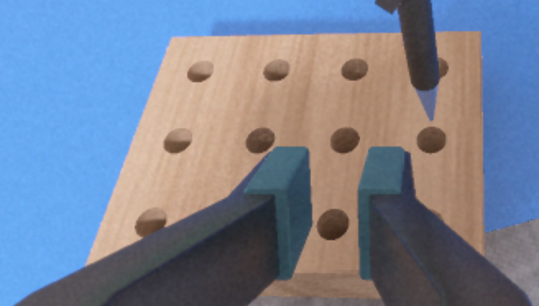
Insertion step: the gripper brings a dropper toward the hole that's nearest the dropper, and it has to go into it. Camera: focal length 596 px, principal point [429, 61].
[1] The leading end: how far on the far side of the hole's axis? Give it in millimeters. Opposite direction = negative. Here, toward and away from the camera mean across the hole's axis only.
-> 2.9
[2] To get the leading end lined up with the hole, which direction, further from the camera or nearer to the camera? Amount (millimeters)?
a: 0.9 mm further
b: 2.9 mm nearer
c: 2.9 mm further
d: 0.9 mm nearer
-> b
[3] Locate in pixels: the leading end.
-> [431, 119]
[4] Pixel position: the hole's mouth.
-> [431, 139]
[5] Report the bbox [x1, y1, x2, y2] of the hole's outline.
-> [416, 126, 446, 153]
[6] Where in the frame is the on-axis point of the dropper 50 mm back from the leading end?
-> [415, 16]
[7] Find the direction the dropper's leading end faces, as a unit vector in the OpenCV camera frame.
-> [0.08, 0.59, 0.80]
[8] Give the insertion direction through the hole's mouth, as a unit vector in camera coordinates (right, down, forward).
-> [0.08, 0.59, 0.80]
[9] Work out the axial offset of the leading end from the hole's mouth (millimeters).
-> 8.0 mm
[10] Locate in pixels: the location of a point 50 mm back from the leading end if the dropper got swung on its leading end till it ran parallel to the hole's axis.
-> [415, 16]
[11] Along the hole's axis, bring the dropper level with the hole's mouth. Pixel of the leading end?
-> [433, 131]
